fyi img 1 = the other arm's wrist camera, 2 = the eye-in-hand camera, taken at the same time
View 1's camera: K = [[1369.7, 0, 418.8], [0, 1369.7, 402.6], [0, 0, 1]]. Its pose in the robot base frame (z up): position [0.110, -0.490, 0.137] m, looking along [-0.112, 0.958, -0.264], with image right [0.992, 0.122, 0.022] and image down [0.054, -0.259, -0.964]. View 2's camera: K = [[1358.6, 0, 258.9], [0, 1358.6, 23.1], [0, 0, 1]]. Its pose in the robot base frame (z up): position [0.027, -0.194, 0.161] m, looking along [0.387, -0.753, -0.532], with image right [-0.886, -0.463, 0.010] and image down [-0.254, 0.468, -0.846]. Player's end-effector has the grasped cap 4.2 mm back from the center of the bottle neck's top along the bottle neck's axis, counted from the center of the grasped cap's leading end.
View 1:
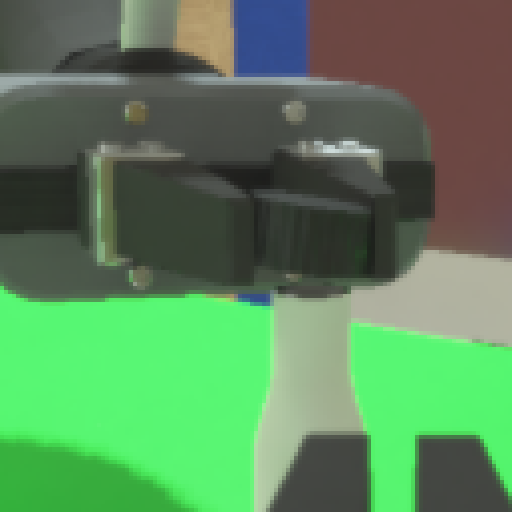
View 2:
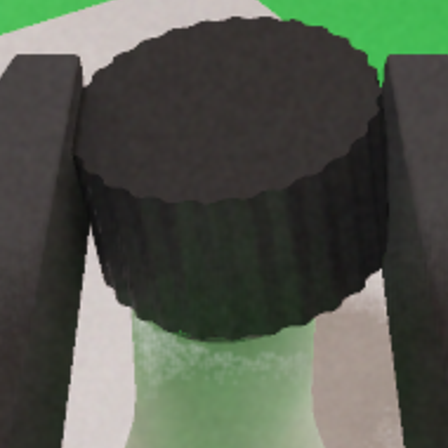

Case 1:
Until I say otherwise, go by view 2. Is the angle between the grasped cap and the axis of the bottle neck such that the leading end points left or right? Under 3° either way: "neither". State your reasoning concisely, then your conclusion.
Leading end at (245, 231)
10 mm back along its center line: (226, 118)
If it were straight, that would be at (246, 117)
The difference has a component of 20.2 px left
At about 14.86 px/mm, that's 20.2 / 14.86 = 1.4 mm
Its top leans asin(1.4 / 10) = 8° that way, so its leading end points right
Final answer: right

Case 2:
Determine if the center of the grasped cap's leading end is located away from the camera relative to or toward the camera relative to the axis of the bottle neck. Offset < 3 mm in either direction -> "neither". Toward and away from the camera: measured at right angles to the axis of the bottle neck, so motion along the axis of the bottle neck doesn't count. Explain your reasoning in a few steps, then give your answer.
View 2: leading end at (245, 231), bottle neck at (223, 272)
View 1: leading end at (302, 267), bottle neck at (311, 290)
Let g be the gap along the axis, d the offset away from view 2's camera, and s the offset to the right in view 2
s ≈ 1.6 mm
In view 2 it looks 2.8 mm out along the axis: 0.74 g + 0.68 d - 0.01 s = 2.8
In view 1 it looks 4.0 mm out along the axis: 0.98 g - 0.18 d - 0.05 s = 4.0
Solving: g = 4.1 mm, d = -0.3 mm
Final answer: neither

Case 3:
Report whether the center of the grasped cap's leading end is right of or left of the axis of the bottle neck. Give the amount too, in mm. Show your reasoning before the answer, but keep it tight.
Leading end at (245, 231), bottle neck at (223, 272)
Gap along the axis ≈ 4.2 mm
Pushed straight on, it lands at (245, 275)
Its miss has a component of 22.5 px right
Scale that way ≈ 13.72 px/mm
Offset = 22.5 / 13.72 = 1.6 mm
Final answer: right, 1.6 mm
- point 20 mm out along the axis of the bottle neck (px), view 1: (312, 174)
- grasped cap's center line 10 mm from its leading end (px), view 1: (310, 209)
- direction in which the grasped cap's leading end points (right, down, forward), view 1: [-0.15, 0.96, 0.22]
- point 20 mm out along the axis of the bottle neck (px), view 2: (221, 42)
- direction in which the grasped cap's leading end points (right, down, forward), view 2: [0.13, 0.84, 0.53]
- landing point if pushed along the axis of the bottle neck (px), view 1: (302, 290)
